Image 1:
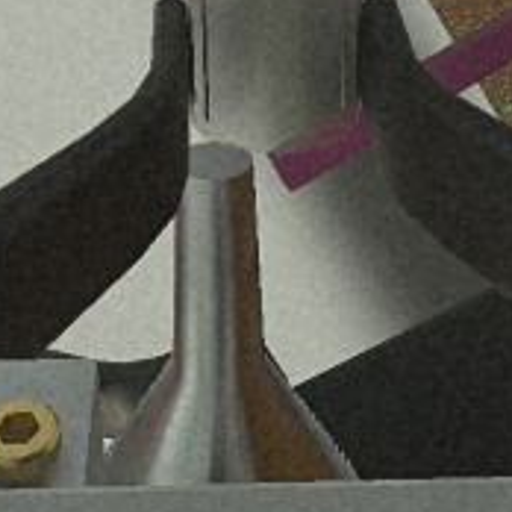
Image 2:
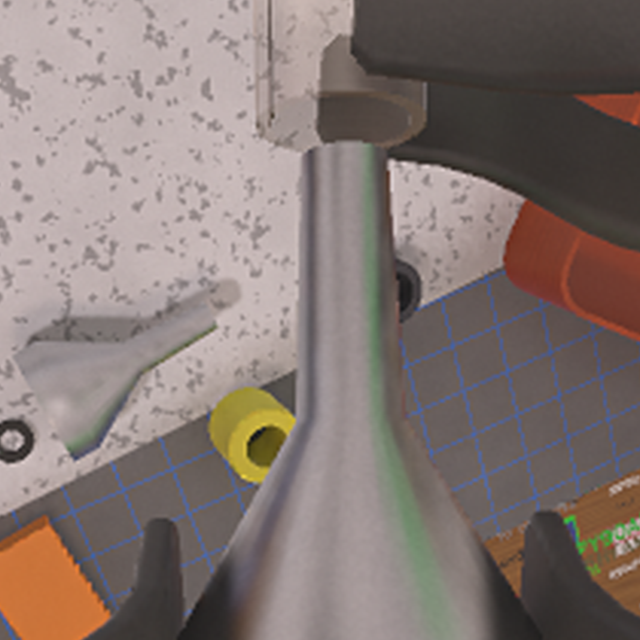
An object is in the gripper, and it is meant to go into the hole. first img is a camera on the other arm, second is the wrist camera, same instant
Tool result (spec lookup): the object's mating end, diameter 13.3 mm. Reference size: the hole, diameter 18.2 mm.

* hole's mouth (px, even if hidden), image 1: (274, 113)
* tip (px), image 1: (213, 160)
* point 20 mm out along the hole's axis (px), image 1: (275, 245)
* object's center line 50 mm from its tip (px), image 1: (221, 458)
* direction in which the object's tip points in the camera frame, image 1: [-0.03, -0.94, -0.34]
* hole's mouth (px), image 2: (341, 124)
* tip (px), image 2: (344, 157)
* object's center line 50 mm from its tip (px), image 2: (354, 568)
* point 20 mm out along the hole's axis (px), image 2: (344, 277)
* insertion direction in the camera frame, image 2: [-0.02, -1.00, 0.05]
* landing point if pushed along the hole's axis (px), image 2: (342, 98)
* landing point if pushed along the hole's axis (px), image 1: (212, 110)
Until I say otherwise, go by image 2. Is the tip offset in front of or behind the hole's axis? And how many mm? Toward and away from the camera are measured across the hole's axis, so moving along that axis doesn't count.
in front, 8.2 mm
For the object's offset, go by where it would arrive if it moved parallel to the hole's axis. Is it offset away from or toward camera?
Toward
